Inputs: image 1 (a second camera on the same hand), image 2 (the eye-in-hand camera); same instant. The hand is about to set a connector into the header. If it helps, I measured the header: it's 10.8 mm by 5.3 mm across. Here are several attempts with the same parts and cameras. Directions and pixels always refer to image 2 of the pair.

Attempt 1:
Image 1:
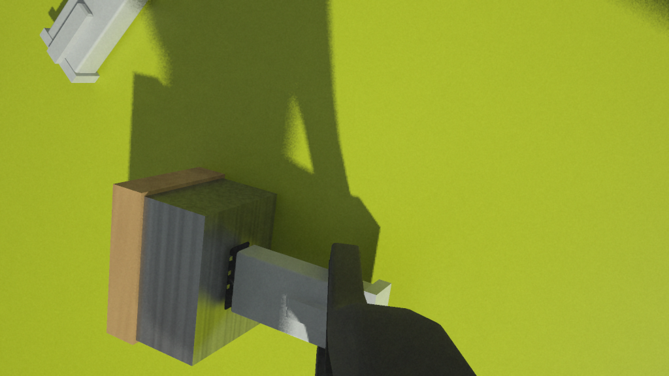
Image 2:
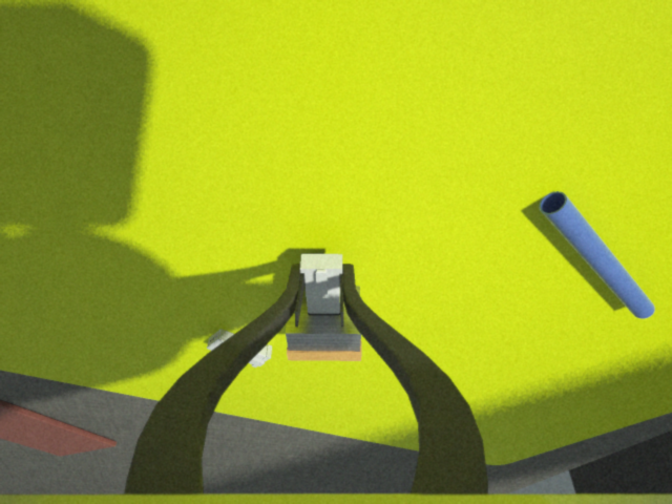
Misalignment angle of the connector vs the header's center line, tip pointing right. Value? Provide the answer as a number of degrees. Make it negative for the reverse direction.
0
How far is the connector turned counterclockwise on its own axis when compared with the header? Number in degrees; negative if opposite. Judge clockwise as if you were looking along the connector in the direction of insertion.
0
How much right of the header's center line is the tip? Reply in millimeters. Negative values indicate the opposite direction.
0.0
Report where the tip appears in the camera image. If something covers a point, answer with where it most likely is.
(324, 307)
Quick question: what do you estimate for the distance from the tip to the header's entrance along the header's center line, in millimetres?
1.1 mm

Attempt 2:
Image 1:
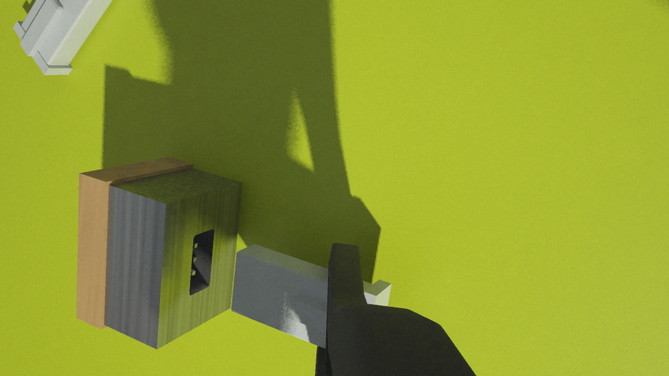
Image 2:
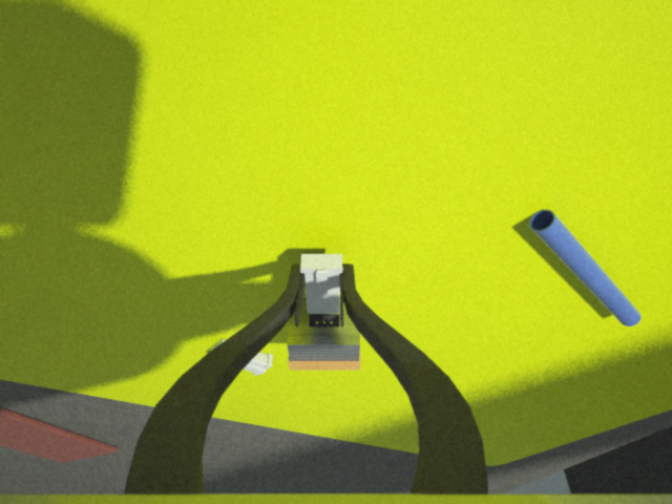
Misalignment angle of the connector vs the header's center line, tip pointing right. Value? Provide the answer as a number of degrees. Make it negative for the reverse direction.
0
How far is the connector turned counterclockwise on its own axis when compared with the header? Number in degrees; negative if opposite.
0
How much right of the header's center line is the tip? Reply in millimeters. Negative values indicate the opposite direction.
0.0
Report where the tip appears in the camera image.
(323, 307)
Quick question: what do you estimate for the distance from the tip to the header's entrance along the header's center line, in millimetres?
8.3 mm
